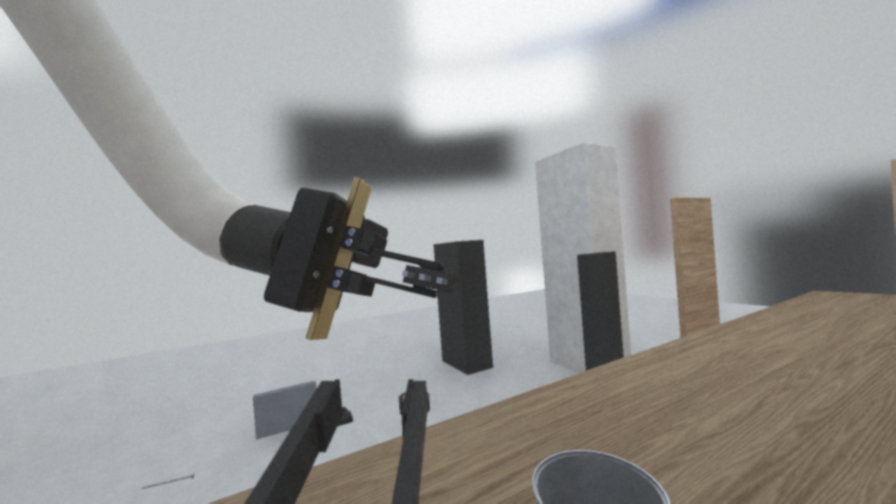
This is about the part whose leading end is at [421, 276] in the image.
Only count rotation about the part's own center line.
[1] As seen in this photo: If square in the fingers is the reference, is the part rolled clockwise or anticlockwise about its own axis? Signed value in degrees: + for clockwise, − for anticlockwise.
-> -2
